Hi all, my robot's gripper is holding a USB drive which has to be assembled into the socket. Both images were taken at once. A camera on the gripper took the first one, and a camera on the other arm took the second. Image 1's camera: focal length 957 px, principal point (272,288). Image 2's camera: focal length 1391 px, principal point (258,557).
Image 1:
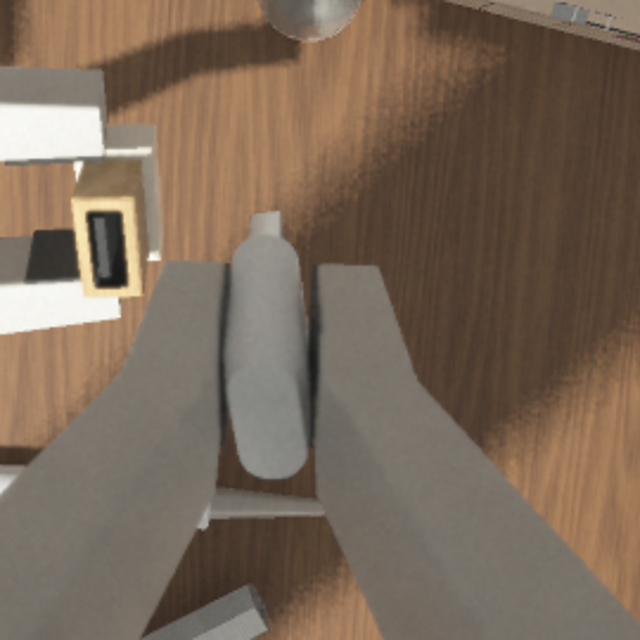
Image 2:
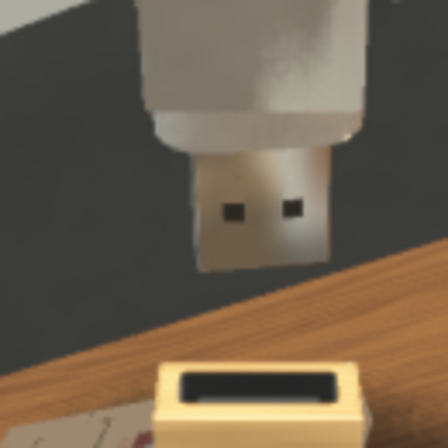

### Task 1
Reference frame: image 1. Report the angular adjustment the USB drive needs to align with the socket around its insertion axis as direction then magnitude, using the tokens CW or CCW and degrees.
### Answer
CW 7
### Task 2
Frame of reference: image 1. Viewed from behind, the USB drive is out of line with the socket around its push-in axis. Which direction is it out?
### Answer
Counterclockwise
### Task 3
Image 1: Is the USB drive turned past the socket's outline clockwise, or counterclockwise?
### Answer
counterclockwise
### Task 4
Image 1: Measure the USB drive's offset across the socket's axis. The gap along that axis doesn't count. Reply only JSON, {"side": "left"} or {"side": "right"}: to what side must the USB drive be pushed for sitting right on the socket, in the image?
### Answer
{"side": "left"}
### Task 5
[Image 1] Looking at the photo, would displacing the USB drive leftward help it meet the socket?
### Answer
Yes
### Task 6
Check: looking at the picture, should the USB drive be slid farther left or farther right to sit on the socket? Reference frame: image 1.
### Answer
Farther left
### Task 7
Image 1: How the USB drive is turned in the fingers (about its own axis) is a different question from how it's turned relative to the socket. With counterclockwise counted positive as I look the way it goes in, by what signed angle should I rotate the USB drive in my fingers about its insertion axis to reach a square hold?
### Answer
-9°
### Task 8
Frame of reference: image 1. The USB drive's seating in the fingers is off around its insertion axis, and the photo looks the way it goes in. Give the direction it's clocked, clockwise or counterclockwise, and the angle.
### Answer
counterclockwise, 9°
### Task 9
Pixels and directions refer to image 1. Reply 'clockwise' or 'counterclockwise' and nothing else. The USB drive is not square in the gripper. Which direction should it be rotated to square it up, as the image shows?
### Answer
clockwise
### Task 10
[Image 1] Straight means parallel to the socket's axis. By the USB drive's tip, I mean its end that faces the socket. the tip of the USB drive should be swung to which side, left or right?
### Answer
left
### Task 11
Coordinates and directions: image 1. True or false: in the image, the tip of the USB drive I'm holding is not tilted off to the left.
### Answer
True
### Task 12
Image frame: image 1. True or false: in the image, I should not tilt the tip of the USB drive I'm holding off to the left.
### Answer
False
